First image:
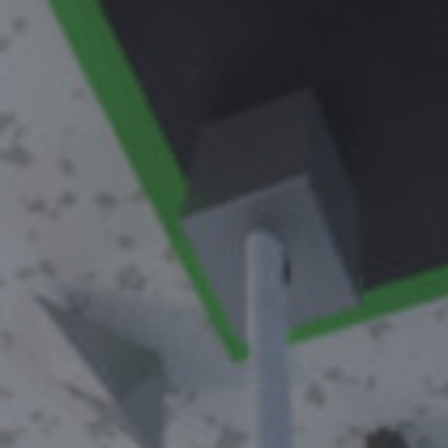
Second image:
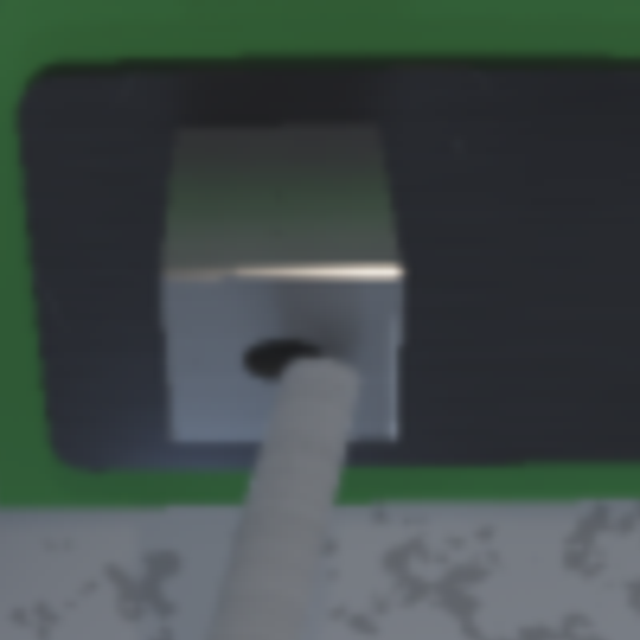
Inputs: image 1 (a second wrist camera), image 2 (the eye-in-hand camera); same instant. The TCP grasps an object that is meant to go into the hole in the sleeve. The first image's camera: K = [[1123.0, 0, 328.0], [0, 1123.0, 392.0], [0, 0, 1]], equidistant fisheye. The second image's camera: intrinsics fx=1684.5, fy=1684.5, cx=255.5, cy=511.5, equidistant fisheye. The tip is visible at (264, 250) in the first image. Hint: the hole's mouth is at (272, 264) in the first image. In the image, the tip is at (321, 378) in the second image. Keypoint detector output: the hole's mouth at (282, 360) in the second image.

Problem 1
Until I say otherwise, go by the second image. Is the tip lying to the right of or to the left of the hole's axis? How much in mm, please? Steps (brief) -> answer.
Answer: Tip at (321, 378), hole at (282, 360)
Gap along the axis ≈ 2.3 mm
Pushed straight in, it lands at (320, 364)
Its miss has a component of 38.2 px to the right
Scale that way ≈ 10.94 px/mm
Offset = 38.2 / 10.94 = 3.5 mm
Answer: Right, 3.5 mm
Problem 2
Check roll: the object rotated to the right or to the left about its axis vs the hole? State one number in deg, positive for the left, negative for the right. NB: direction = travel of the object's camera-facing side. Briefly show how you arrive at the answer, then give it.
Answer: Across its tip, its midline runs from (283, 374) to (359, 381)
Matched to the hole, that would run from (283, 375) to (359, 381)
So it's rolled about 1° to the right
Answer: -1
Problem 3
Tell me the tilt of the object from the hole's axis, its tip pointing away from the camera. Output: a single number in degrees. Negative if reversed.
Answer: 0
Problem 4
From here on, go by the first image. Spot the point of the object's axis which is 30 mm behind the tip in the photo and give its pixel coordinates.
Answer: (271, 417)
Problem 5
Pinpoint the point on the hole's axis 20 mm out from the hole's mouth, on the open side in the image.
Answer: (265, 348)
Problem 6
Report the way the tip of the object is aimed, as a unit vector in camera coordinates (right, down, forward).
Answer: [-0.06, -0.71, 0.70]
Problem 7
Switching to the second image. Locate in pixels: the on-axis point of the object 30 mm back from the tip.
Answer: (267, 587)
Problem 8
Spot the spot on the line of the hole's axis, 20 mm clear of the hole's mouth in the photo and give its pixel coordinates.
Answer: (285, 488)
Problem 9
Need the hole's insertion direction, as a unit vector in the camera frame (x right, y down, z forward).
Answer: [0.00, -0.60, 0.80]
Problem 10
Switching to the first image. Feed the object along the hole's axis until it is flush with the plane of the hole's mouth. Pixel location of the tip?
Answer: (265, 242)
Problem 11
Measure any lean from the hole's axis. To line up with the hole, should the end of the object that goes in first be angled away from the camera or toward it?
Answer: away
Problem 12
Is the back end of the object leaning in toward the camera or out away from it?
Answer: away
